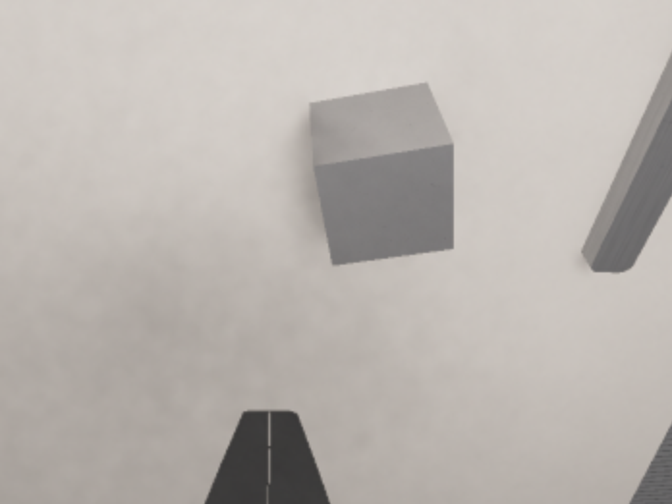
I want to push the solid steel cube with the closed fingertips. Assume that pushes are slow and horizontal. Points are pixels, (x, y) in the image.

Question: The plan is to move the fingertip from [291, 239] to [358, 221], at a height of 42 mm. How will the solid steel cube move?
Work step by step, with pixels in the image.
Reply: In the image, it goes mostly right.
The center of mass is at [379, 174]. Projected to the push's height, it's at [384, 196].
The push's line passes below the center of mass.
Pushing right, below the center of mass, turns it counterclockwise.
Answer: It slides, and turns counterclockwise by about 15° (seen from above).
